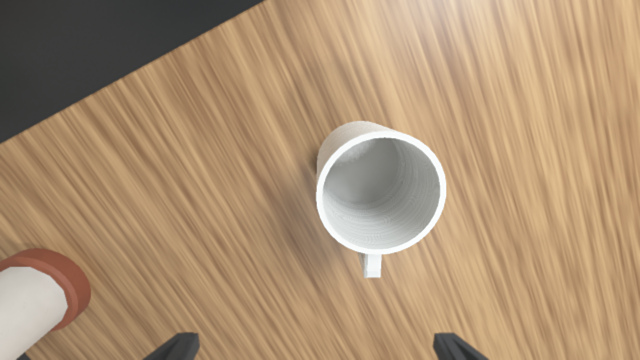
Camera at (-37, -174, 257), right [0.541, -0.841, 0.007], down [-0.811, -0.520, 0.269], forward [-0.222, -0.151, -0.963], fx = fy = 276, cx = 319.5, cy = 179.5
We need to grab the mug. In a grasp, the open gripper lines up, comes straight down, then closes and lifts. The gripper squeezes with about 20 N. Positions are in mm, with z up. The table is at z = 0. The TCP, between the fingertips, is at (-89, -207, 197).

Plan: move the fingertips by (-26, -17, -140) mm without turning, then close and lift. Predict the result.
A finger hits the mug on the way in.

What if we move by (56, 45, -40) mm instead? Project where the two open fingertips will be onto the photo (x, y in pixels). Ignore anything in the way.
(200, 71) and (386, 72)

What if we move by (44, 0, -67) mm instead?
(300, 157) and (434, 158)

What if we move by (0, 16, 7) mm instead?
(127, 335) and (393, 335)

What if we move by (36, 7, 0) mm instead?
(241, 221) and (506, 222)

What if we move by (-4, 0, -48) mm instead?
(240, 256) and (383, 256)

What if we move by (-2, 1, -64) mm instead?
(250, 233) and (377, 234)

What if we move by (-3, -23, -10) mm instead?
(273, 349) and (469, 349)
